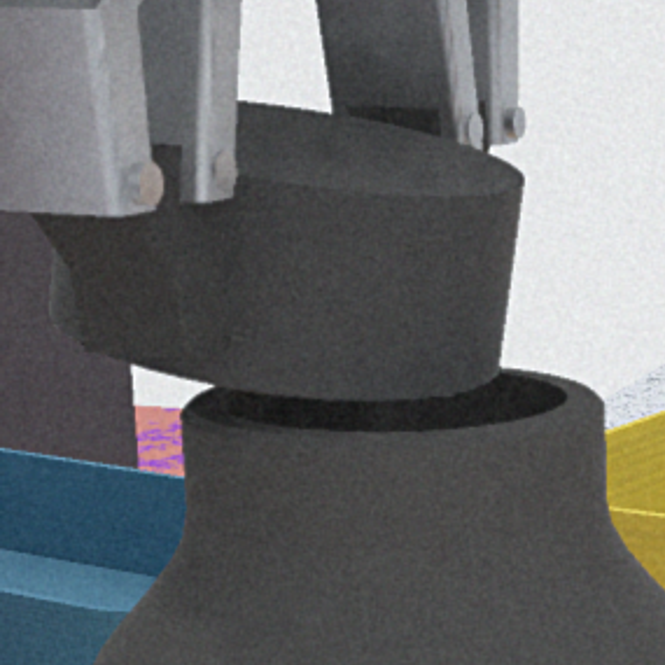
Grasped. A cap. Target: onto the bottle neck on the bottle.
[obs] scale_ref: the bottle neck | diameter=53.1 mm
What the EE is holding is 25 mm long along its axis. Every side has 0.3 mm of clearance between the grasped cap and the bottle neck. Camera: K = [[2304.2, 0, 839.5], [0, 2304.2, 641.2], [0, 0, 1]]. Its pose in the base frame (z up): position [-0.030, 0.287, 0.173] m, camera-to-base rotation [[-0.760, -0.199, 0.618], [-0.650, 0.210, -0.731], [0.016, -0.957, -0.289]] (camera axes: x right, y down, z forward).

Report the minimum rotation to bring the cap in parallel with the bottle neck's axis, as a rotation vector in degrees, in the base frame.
[-4, 9, 0]
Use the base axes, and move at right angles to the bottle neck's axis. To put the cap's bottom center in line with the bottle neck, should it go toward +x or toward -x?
-x
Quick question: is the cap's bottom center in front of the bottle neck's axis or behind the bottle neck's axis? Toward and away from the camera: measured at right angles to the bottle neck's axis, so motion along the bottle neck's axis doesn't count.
Behind
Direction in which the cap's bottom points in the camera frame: [-0.18, 0.93, 0.33]
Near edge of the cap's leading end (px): [274, 395]
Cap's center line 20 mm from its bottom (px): [295, 182]
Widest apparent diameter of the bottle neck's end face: 407 px
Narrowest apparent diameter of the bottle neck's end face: 75 px
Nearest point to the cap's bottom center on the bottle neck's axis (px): [393, 344]
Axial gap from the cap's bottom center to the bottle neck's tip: 6.8 mm
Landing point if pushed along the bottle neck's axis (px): [282, 390]
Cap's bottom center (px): [280, 337]
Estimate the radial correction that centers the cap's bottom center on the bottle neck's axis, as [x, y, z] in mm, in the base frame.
[-14.2, -6.8, 0.0]
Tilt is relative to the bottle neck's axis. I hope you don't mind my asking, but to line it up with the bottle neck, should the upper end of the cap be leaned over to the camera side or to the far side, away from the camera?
Far side
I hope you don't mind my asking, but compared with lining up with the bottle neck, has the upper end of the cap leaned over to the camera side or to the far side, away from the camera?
Camera side
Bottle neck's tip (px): [395, 397]
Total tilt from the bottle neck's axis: 10°
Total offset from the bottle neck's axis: 15.8 mm
